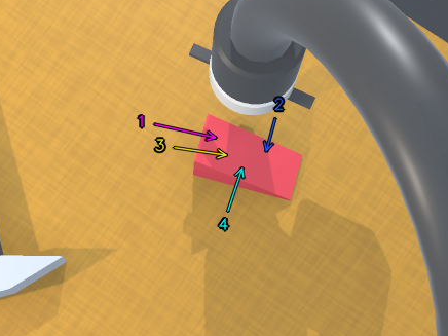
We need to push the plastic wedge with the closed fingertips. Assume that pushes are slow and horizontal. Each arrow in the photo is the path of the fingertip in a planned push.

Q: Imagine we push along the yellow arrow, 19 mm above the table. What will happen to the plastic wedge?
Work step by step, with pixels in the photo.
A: The push goes from (174, 147) to (225, 155).
In the photo, it goes mostly right.
The center of mass is at (234, 156).
The push's line passes through the center of mass.
Pushing right, through the center of mass, slides it with almost no turn.
Answer: It slides along with almost no turn.
